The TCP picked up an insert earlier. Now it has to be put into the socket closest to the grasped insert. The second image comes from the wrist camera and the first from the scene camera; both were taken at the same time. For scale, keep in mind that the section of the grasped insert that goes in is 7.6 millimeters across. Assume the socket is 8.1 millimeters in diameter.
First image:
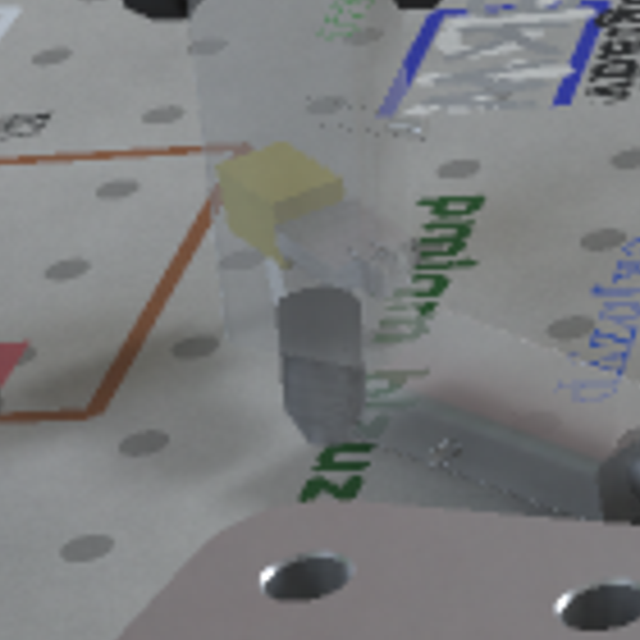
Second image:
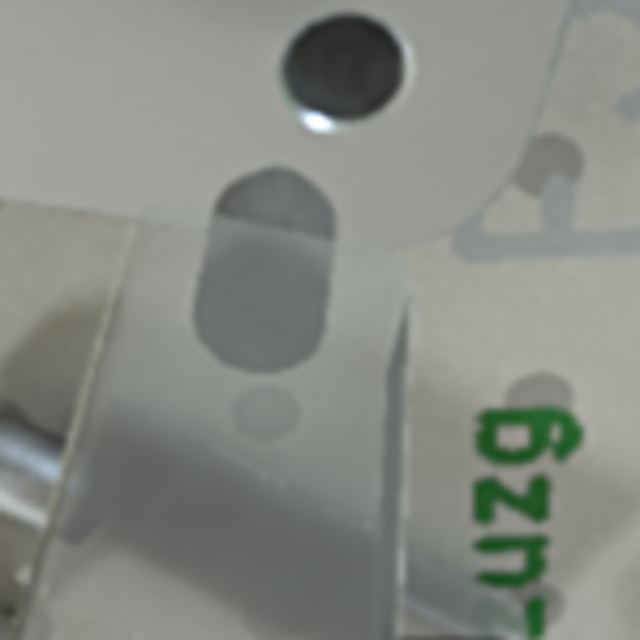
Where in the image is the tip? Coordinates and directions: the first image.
(328, 435)
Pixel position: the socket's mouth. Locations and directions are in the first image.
(306, 576)
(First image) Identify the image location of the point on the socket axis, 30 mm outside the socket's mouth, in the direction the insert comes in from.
(245, 294)
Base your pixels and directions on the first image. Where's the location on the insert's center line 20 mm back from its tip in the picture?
(313, 241)
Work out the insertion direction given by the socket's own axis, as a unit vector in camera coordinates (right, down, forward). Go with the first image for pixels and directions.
[0.12, 0.87, 0.48]
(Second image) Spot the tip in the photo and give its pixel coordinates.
(279, 195)
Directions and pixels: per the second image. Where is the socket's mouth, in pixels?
(345, 72)
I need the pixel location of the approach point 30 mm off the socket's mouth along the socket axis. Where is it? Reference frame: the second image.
(375, 330)
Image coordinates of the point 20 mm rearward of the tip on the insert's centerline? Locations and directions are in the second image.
(247, 386)
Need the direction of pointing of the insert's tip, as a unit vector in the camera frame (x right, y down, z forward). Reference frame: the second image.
[0.13, -0.56, 0.82]
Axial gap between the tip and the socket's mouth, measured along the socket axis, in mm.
15.0 mm
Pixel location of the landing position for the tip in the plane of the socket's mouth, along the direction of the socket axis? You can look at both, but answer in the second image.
(271, 76)
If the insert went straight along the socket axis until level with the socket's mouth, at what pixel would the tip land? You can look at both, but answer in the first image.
(357, 573)
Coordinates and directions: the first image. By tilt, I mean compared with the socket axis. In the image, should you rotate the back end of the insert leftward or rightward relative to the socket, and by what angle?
Leftward, 6°
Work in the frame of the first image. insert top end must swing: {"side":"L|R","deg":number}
{"side":"L","deg":6}
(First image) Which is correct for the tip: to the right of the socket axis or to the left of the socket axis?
Right
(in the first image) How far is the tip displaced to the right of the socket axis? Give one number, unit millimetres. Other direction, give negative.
4.6
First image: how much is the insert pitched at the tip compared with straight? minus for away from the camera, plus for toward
-3°
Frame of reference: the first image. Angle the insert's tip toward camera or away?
toward
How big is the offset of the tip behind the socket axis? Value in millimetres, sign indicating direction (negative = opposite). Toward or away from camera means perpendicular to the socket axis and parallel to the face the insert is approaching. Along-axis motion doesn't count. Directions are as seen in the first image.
-1.6
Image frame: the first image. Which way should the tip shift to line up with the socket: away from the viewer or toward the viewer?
Away
